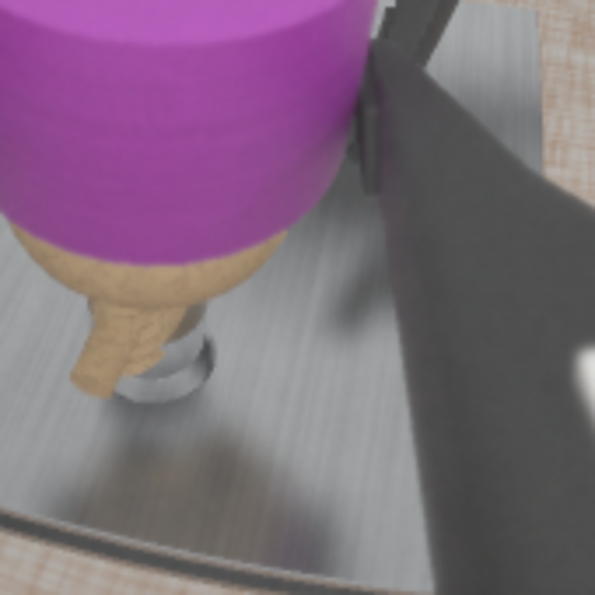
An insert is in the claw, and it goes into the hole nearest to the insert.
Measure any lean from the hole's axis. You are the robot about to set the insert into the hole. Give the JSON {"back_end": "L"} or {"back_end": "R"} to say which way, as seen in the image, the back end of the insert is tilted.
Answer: {"back_end": "R"}

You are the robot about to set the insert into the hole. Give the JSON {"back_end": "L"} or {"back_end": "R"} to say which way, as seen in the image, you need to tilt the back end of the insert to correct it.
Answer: {"back_end": "L"}

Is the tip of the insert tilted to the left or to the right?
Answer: The tip is tilted to the left.

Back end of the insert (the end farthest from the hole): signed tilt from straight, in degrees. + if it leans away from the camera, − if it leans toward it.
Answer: -6.0°

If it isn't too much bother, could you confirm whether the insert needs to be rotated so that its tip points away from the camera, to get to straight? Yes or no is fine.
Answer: No

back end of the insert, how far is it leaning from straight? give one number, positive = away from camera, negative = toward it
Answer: -6.0°
